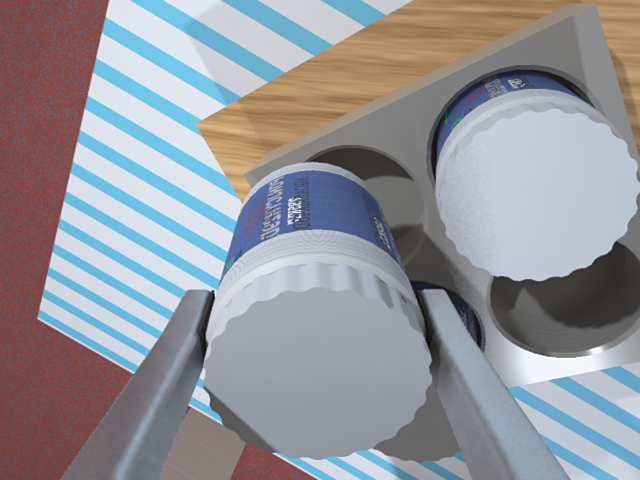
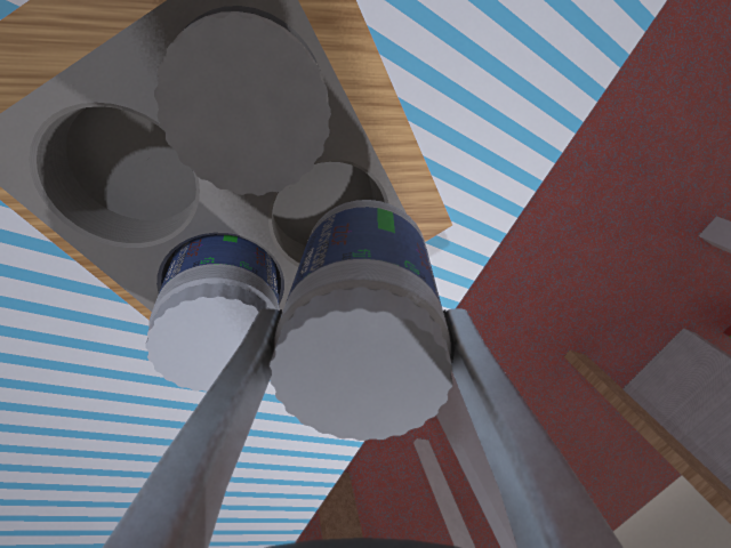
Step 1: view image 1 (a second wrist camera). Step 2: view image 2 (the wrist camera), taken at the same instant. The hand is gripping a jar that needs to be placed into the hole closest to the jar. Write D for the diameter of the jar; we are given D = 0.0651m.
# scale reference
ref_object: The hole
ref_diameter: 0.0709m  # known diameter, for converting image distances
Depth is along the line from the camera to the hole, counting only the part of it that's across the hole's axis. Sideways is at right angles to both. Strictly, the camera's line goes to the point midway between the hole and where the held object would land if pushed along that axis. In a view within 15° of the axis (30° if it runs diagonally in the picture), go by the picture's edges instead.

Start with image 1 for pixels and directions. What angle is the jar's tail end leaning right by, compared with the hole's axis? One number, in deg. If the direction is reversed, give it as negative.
14
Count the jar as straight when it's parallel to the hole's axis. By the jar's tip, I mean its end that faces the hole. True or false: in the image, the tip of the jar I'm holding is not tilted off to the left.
False
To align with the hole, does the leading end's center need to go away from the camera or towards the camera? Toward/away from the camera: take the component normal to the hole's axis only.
away
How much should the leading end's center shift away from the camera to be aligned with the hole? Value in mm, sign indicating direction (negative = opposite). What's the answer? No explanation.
1.3
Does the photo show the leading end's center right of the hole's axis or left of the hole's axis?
left
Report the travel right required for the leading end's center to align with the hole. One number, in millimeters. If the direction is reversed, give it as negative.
14.9
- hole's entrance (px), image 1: (353, 217)
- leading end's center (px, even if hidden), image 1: (311, 231)
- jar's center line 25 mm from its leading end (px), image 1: (312, 259)
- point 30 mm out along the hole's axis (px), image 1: (342, 243)
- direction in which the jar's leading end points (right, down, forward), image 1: [-0.03, -0.46, 0.89]
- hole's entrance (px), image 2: (331, 221)
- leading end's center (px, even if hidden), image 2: (366, 255)
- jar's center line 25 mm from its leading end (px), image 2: (365, 278)
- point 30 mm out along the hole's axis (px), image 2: (340, 242)
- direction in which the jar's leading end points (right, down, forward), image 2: [0.03, -0.51, 0.86]
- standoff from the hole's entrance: 35.1 mm
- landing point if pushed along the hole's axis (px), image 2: (352, 229)
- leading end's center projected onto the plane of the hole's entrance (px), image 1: (328, 202)
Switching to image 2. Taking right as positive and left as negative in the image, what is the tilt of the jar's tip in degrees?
14°
